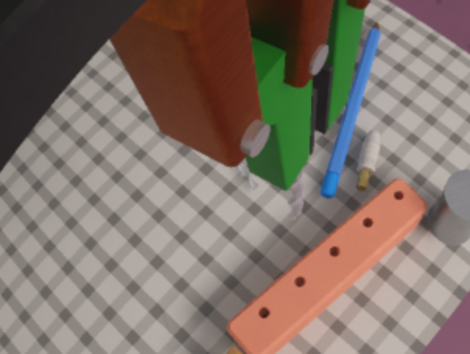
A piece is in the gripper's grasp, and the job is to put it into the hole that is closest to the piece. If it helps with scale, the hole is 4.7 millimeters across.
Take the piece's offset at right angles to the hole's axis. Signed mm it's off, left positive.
1.4 mm

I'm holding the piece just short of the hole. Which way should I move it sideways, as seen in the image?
Right.
